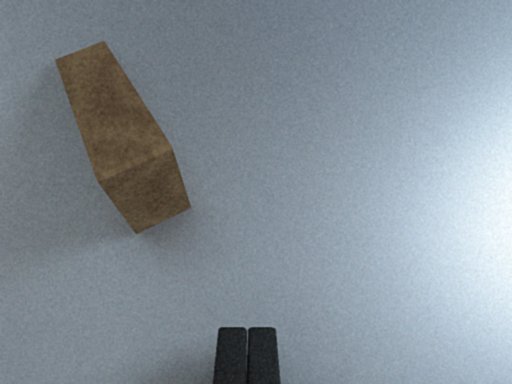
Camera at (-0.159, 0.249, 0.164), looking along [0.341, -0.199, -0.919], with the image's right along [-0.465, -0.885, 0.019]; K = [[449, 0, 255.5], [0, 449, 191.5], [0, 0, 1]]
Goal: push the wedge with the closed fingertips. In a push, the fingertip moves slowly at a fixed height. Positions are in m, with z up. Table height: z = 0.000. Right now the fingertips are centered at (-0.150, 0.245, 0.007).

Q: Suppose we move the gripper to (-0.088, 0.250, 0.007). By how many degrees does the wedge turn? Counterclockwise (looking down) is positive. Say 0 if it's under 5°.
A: 0

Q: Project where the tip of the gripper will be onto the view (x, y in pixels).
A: (159, 201)

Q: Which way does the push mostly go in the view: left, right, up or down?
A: up
